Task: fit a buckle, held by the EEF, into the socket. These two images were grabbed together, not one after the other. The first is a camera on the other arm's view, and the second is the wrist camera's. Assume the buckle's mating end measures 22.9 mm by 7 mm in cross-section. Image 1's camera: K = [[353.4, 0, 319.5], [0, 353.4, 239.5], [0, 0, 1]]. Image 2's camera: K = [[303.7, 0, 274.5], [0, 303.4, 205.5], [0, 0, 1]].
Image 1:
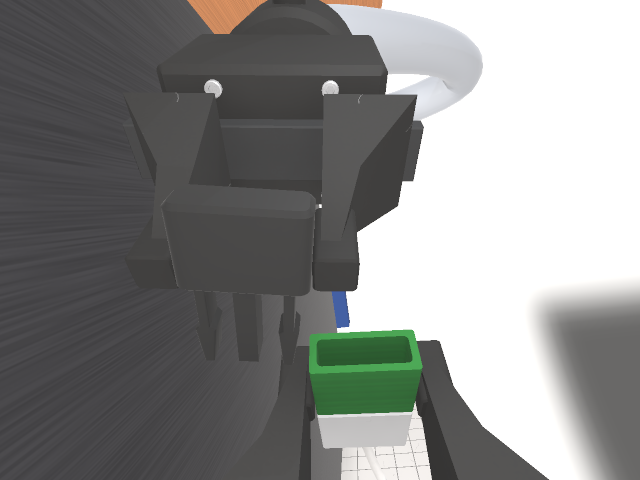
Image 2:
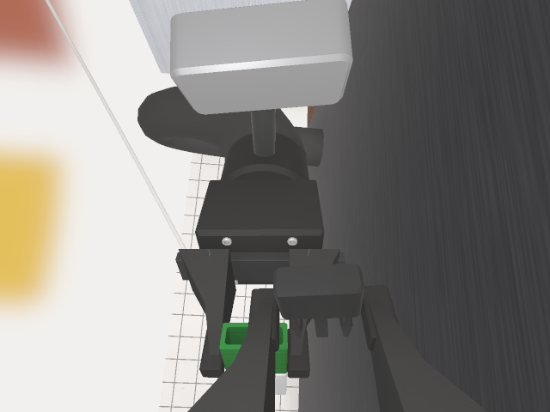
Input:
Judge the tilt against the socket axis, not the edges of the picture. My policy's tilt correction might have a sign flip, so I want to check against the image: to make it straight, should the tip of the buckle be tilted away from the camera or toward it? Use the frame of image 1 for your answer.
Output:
The tip should be tilted away from the camera.
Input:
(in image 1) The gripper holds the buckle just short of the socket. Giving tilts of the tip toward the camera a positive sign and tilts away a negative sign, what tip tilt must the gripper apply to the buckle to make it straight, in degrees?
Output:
-7°
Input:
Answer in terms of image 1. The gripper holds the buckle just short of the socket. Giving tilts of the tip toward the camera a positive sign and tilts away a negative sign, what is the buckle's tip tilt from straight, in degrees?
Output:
+7°
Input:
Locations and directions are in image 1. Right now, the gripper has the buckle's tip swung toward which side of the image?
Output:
Left
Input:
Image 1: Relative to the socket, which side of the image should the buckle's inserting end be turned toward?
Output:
Right
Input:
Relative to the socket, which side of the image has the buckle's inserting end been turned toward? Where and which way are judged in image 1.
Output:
Left
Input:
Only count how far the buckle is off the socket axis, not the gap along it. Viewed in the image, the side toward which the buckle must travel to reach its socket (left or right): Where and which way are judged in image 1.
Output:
Right
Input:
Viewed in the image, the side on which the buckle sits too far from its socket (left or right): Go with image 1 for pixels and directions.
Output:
Left
